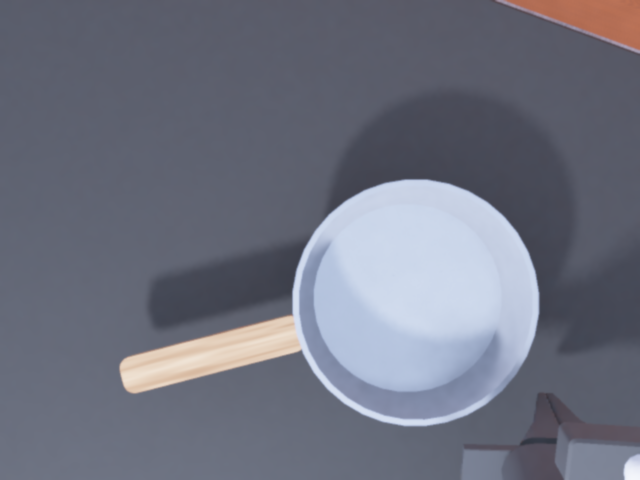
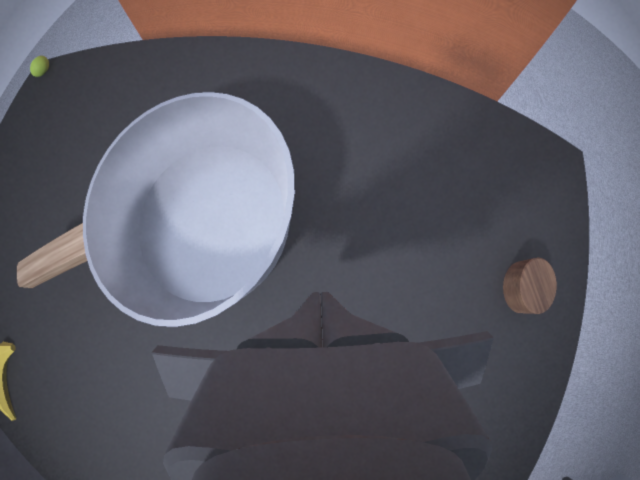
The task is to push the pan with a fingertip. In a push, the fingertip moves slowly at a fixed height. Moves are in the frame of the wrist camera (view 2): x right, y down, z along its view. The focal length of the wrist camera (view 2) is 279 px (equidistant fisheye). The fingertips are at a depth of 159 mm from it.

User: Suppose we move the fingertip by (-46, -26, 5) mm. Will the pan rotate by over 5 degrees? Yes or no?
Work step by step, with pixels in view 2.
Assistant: The push goes from (320, 295) to (243, 250).
In view 2, it goes mostly left.
The center of mass is at (186, 215). Projected to the push's height, it's at (179, 211).
The push's line passes through the center of mass.
Pushing left, through the center of mass, slides it with almost no turn.
Answer: No
